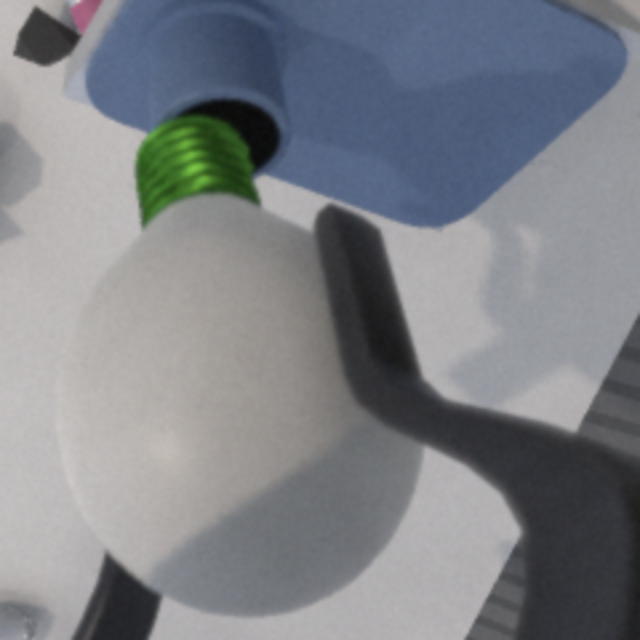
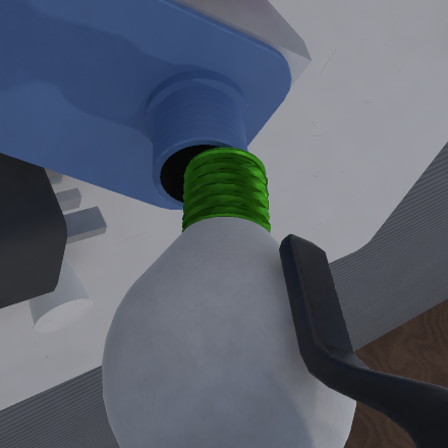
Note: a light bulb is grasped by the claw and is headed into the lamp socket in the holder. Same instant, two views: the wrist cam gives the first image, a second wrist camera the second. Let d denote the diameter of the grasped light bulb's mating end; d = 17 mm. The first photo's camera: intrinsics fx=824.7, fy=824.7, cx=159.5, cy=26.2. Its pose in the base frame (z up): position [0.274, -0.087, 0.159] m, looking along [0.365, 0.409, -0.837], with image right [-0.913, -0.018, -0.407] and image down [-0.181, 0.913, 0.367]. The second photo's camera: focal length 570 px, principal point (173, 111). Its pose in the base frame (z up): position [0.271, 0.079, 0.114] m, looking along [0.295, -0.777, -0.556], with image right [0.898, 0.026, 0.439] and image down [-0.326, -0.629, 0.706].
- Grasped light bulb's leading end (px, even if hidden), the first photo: (189, 158)
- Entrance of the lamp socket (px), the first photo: (221, 141)
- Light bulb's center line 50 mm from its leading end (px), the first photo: (256, 496)
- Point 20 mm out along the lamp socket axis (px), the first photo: (233, 254)
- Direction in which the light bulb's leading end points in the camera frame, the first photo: [-0.10, -0.51, 0.85]
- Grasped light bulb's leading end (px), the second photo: (225, 172)
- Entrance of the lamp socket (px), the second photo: (201, 176)
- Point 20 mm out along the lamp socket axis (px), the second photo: (208, 253)
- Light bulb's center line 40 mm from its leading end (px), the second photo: (226, 372)
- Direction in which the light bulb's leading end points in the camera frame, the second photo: [0.06, -0.69, 0.72]
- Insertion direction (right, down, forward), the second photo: [-0.02, -0.61, 0.79]
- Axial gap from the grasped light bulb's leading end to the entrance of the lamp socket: 1.2 mm
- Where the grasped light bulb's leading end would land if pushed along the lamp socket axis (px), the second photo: (225, 168)
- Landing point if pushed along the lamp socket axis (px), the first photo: (189, 152)
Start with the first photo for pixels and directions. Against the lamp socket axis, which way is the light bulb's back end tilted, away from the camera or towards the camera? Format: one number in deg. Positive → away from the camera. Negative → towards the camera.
-6.0
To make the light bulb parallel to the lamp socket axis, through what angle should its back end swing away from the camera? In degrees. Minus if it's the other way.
6.0
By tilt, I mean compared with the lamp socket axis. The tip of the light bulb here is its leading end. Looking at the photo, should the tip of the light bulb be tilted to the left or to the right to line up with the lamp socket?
To the right.
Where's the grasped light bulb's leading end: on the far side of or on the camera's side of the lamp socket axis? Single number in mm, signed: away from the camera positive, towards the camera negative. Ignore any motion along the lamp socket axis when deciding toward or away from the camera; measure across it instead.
1.7
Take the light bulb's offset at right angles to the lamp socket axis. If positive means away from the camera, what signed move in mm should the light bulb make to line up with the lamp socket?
-1.7 mm
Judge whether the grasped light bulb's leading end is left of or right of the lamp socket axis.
Left
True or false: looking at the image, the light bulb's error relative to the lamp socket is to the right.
False
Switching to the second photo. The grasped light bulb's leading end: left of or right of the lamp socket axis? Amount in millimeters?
Right, 4.9 mm
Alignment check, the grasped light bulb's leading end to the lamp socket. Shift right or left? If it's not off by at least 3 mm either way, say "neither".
Left
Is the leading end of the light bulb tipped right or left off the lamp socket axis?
Right
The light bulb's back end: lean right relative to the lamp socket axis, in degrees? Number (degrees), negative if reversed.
-5.3
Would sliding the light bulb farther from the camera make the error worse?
No
